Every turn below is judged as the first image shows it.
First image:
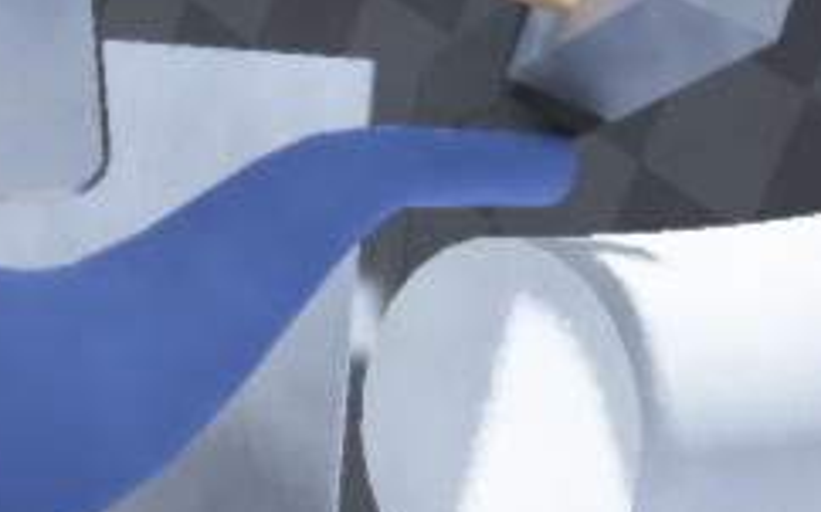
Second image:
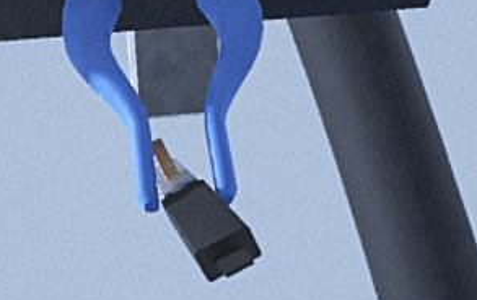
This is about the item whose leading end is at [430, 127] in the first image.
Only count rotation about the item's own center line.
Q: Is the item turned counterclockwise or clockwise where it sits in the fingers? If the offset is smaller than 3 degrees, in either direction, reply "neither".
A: Clockwise

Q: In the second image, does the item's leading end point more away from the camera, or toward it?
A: Toward
